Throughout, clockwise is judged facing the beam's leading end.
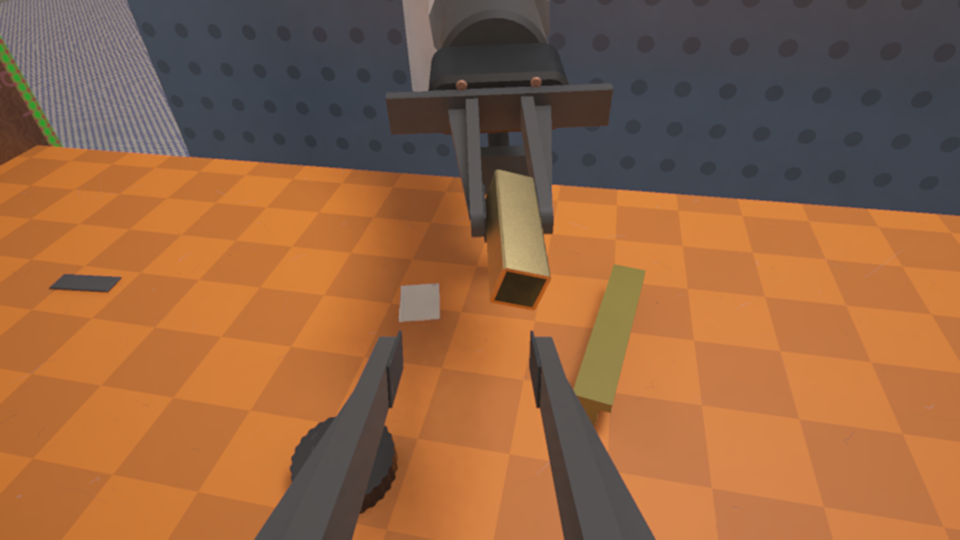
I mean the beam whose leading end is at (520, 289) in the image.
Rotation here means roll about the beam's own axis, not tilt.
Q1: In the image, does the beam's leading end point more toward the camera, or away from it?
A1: Toward

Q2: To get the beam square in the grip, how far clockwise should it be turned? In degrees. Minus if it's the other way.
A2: -18

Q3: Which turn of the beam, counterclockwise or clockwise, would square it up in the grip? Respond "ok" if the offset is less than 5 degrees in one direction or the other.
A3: Counterclockwise
